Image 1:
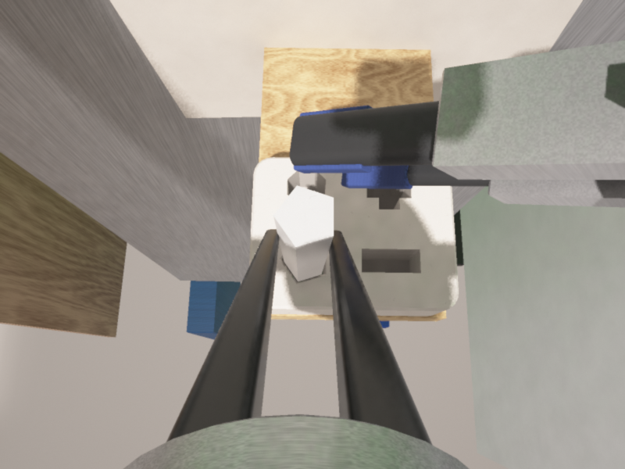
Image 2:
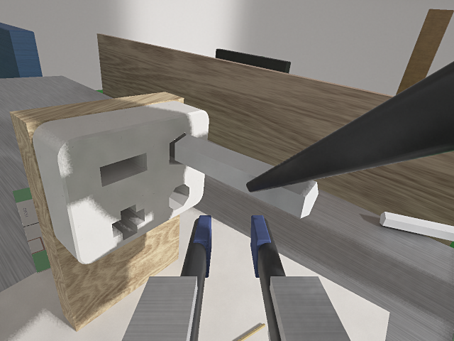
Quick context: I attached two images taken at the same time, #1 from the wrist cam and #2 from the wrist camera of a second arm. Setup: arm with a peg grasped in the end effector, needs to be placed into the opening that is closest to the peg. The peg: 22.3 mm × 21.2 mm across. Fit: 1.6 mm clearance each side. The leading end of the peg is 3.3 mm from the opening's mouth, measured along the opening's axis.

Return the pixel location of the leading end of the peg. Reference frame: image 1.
[304, 262]
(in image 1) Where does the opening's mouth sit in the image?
[305, 259]
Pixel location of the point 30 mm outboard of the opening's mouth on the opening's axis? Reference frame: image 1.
[304, 247]
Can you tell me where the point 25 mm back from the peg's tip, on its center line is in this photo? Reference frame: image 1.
[305, 254]
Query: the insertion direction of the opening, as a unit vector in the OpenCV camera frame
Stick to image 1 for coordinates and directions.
[0.00, 0.26, 0.97]
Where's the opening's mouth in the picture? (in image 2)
[181, 150]
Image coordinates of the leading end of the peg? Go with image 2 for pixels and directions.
[184, 148]
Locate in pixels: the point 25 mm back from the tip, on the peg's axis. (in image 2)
[207, 158]
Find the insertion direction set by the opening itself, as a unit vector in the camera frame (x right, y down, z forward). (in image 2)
[-0.78, -0.36, 0.51]
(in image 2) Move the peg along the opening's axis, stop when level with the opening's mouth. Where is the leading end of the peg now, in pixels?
[181, 147]
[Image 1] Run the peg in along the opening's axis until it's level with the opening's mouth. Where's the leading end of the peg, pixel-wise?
[304, 263]
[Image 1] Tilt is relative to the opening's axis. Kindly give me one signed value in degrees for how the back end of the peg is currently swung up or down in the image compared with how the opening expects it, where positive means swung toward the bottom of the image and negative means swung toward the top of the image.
+2.7°
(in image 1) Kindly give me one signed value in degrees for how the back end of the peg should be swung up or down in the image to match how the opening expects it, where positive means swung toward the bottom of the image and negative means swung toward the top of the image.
-2.7°
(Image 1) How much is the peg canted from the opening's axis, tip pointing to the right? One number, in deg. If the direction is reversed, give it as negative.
-1.1
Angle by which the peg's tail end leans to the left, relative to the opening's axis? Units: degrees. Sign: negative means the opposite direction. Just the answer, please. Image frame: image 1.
-1.1
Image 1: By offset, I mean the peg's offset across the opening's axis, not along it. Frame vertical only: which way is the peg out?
Toward the bottom
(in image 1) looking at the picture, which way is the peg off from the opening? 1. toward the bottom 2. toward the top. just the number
1
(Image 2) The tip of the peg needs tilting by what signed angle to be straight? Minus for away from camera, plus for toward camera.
+2.4°
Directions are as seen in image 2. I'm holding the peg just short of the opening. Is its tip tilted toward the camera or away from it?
Away from the camera.
